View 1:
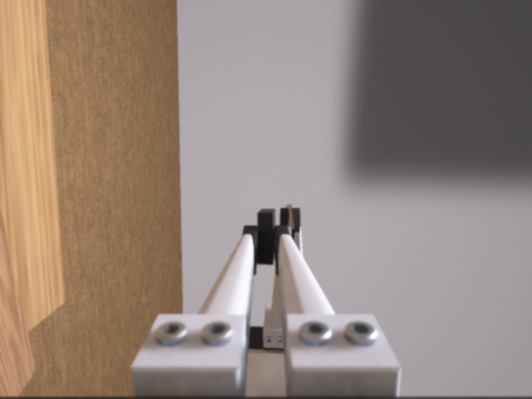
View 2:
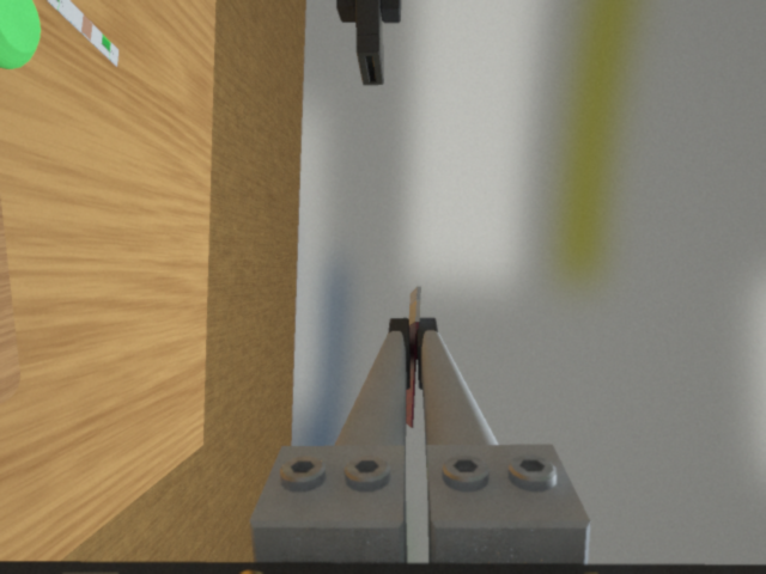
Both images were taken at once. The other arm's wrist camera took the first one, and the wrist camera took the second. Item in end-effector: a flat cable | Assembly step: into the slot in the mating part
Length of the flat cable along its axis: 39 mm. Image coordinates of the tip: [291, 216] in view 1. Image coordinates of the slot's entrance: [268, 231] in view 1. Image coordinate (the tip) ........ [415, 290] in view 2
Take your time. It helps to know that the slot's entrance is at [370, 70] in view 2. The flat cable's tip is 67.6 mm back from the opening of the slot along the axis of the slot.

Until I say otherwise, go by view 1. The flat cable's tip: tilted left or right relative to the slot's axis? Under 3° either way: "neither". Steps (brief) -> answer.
Tip at [291, 216]
20 mm back along its center line: [289, 215]
If it were straight, that would be at [291, 214]
The difference has a component of 2.1 px left
At about 1.43 px/mm, that's 2.1 / 1.43 = 1.5 mm
Its back end leans asin(1.5 / 20) = 4° that way, so its tip points right
=> right

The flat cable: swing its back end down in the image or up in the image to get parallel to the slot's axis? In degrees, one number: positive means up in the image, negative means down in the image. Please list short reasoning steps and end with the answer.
Tip at [291, 216]
20 mm back along its center line: [289, 215]
If it were straight, that would be at [291, 214]
The difference has a component of 1.9 px down in the image
At about 1.42 px/mm, that's 1.9 / 1.42 = 1.3 mm
Its back end leans asin(1.3 / 20) = 4° that way, so its tip points up in the image
=> +4

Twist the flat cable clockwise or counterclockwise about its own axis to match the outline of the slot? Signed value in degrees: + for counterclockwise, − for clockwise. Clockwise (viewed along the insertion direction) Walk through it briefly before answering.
Across its tip, its midline runs from [290, 204] to [293, 228]
Matched to the slot, that would run from [291, 204] to [291, 228]
So it's rolled about 7° clockwise
=> +7

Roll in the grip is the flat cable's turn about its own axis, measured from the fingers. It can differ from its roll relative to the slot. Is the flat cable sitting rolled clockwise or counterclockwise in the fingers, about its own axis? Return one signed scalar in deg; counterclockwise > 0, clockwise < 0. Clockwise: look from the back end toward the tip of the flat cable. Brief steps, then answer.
Across its tip, its midline runs from [290, 204] to [293, 228]
Square in the fingers, that would run from [291, 204] to [291, 228]
So it's rolled about 7° clockwise
=> -7
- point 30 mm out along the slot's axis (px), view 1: [270, 224]
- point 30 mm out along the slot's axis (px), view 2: [372, 166]
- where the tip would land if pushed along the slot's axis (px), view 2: [410, 70]
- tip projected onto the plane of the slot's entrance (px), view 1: [293, 228]

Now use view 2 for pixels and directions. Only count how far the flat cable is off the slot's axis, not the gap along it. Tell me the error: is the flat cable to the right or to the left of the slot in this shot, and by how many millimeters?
To the right, 12.1 millimeters

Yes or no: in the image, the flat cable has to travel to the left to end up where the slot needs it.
Yes

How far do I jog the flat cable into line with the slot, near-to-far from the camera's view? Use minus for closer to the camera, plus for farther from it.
-1.2 mm

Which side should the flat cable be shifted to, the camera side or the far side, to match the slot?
The camera side, 1.2 mm.
